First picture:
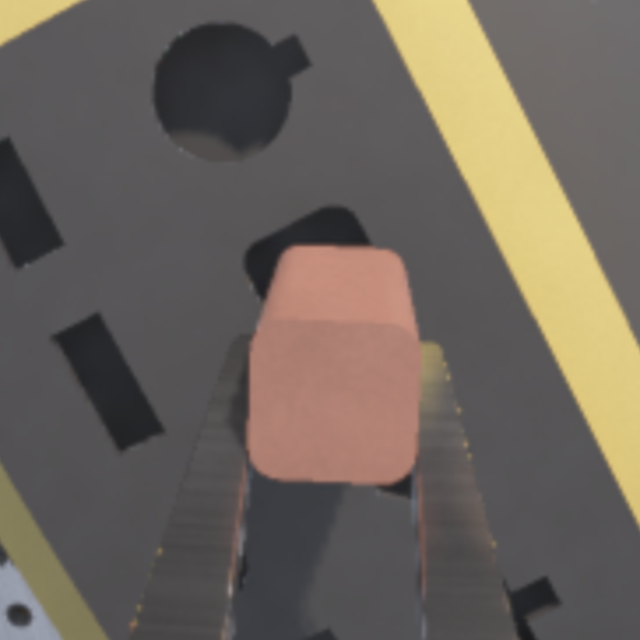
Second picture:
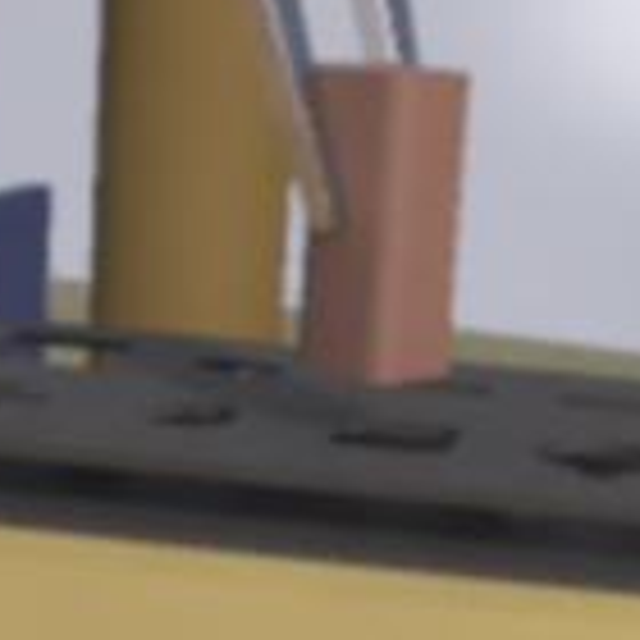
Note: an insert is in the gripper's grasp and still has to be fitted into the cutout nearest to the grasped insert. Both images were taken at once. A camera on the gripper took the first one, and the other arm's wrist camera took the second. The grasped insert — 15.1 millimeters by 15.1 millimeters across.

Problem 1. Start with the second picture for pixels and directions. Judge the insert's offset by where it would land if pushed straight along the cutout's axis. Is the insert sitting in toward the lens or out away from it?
in

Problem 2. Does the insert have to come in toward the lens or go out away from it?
out

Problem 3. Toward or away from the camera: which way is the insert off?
Toward the camera

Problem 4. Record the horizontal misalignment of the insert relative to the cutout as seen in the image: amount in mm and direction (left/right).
3.1 mm left

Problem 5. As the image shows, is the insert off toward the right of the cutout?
No
